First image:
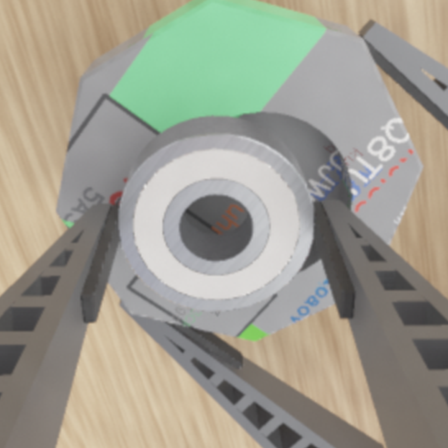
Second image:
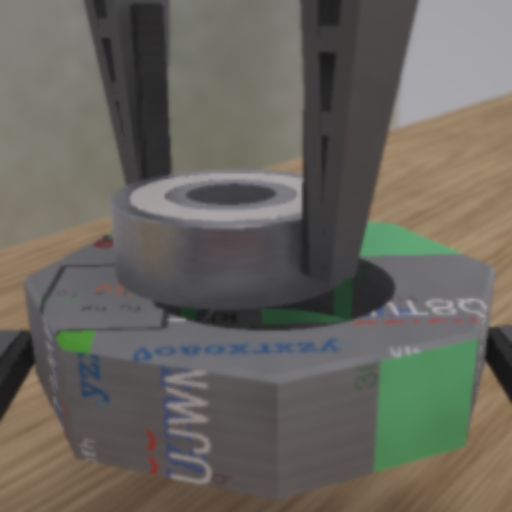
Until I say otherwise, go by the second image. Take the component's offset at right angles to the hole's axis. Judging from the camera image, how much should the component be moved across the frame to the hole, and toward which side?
6.9 mm toward the right
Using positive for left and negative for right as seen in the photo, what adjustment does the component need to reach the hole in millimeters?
-6.9 mm
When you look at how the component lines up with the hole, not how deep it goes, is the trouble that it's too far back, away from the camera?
Yes
